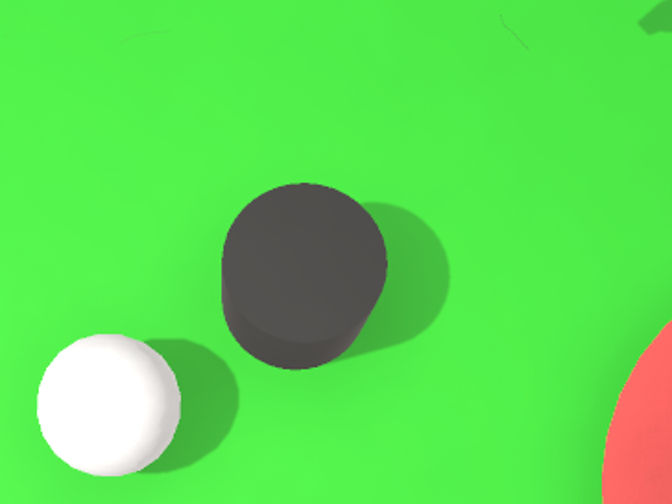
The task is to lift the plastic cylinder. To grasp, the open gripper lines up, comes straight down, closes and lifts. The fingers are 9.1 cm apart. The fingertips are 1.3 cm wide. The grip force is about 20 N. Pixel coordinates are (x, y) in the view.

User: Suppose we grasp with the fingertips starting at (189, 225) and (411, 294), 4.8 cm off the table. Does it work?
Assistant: Yes.
